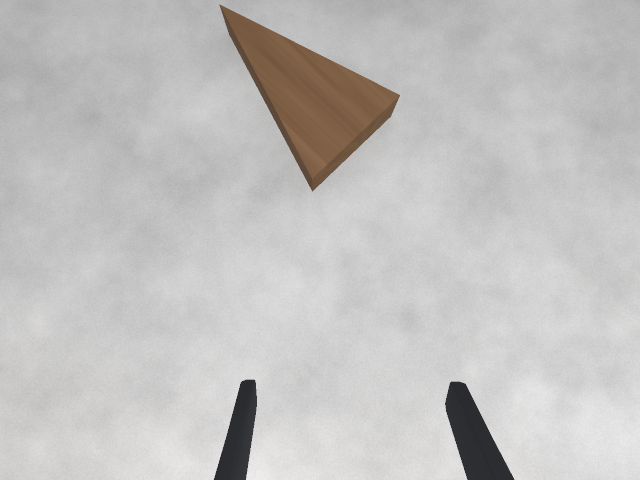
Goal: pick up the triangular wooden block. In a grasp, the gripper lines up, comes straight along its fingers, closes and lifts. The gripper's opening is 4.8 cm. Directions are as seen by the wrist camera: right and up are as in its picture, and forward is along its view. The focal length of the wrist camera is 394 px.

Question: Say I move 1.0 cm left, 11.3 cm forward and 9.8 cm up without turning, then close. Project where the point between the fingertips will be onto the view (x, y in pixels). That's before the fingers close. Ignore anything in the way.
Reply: (316, 128)

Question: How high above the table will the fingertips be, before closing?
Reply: 2.2 cm

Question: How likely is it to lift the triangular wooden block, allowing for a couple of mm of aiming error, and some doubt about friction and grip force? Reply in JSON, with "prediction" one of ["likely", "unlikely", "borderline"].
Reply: {"prediction": "unlikely"}

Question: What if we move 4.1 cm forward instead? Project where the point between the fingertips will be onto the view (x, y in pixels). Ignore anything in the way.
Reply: (342, 348)

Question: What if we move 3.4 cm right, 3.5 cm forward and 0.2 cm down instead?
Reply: (445, 358)

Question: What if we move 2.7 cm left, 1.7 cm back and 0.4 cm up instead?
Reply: (229, 405)
